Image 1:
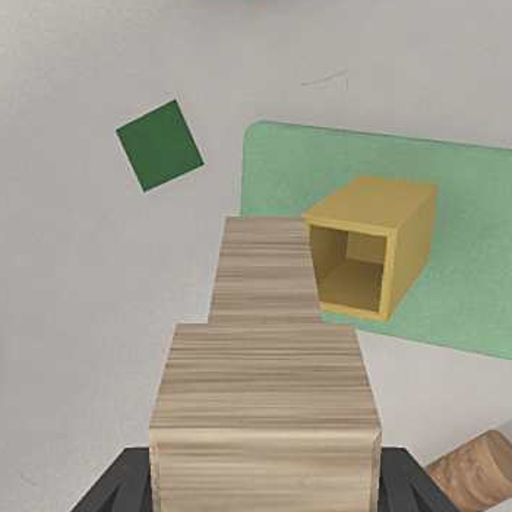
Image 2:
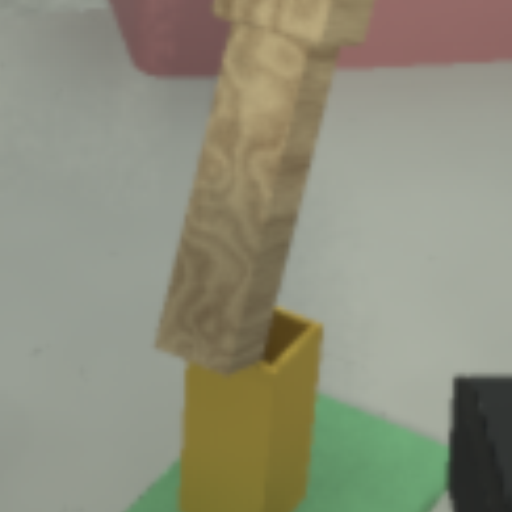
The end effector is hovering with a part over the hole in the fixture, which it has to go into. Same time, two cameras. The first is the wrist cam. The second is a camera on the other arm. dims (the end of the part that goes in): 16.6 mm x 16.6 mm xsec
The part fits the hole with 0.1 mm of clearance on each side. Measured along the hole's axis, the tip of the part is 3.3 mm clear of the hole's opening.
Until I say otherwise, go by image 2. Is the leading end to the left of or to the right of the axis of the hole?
left
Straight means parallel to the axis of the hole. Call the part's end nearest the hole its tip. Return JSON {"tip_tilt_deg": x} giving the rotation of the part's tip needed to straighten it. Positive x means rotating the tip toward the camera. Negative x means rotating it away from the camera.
{"tip_tilt_deg": -19}
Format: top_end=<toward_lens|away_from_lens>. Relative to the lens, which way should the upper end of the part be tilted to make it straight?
top_end=toward_lens
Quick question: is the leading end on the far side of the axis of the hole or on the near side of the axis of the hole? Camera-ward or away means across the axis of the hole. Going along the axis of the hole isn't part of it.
near side
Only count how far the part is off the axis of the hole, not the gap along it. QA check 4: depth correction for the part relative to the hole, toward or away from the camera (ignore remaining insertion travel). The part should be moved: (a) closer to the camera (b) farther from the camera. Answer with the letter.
b
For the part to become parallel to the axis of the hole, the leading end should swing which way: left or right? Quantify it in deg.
10 degrees right
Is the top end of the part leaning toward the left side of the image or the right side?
Right side
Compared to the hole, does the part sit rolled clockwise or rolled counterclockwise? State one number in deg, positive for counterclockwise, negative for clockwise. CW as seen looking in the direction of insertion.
3
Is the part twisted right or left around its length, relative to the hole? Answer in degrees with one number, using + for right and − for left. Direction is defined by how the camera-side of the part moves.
3
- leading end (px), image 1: (265, 253)
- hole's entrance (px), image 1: (343, 269)
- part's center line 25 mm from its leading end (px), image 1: (265, 293)
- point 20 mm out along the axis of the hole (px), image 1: (314, 299)
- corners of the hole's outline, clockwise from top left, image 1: (309, 225), (386, 237), (378, 313), (303, 298)
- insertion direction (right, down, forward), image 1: [0.37, -0.34, 0.87]
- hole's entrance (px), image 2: (256, 329)
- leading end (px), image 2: (208, 354)
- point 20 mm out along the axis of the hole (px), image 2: (262, 249)
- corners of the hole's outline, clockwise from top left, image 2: (200, 335), (242, 297), (311, 324), (271, 364)
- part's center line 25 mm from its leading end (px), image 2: (237, 235)
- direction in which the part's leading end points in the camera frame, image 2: [-0.23, 0.96, 0.15]
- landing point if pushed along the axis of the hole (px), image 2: (207, 367)
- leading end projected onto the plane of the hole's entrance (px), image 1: (270, 249)
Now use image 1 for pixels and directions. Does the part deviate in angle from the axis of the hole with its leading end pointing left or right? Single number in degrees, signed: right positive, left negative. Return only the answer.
-22
